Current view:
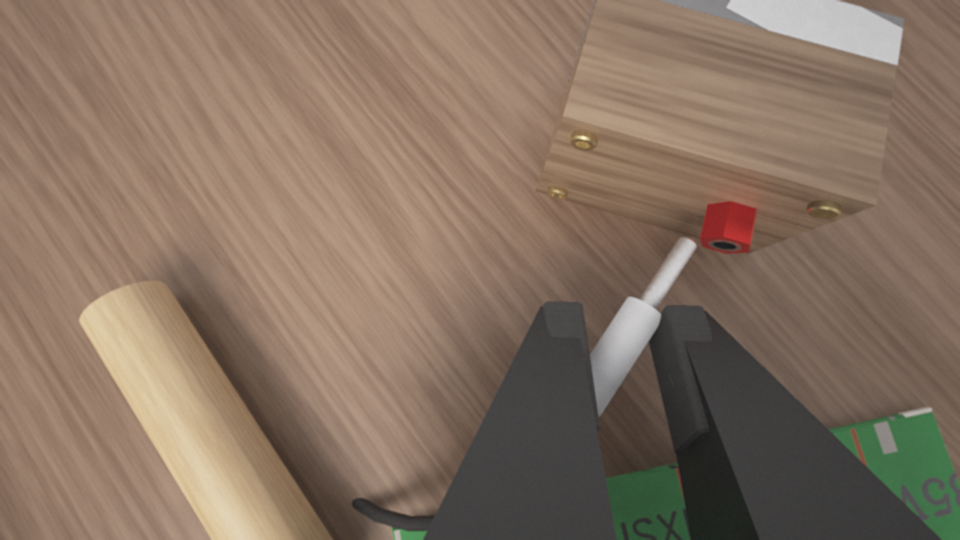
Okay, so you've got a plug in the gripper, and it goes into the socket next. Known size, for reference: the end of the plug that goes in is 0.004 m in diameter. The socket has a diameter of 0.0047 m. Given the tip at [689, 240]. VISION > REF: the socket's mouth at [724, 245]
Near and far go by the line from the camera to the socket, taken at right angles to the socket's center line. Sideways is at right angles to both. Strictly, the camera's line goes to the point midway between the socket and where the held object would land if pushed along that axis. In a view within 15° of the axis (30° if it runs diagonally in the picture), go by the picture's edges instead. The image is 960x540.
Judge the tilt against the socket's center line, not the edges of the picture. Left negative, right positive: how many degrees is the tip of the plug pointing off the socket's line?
18°
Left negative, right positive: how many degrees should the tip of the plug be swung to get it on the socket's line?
-18°
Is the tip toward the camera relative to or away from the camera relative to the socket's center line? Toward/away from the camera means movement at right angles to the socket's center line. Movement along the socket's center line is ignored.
Toward
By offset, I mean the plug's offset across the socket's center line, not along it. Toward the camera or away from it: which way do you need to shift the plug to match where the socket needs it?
Away
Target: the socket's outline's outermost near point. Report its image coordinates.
[725, 242]
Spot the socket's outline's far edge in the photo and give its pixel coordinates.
[723, 248]
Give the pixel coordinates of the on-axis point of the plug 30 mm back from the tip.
[614, 355]
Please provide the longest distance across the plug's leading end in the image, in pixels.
14 px
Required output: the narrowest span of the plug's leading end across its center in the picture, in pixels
5 px
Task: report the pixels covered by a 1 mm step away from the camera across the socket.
1.6
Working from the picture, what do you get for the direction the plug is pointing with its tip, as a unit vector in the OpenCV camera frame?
[0.58, -0.80, 0.14]
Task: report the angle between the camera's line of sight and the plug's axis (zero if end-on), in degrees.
67°
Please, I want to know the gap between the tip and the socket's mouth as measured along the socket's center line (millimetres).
1.5 mm
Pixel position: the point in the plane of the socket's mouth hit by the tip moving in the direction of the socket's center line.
[690, 234]
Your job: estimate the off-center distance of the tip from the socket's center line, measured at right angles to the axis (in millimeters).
7.9 mm
